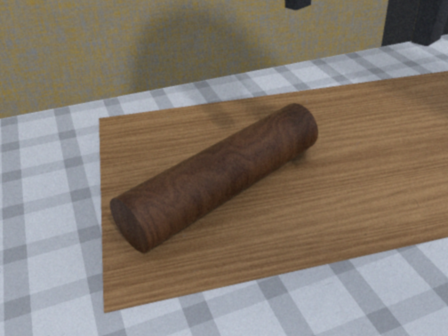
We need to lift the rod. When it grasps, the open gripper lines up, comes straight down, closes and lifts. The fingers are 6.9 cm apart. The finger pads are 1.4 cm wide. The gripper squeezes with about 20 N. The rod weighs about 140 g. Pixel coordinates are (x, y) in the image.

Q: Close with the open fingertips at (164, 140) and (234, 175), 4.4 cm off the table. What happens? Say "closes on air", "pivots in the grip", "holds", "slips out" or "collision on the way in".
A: closes on air
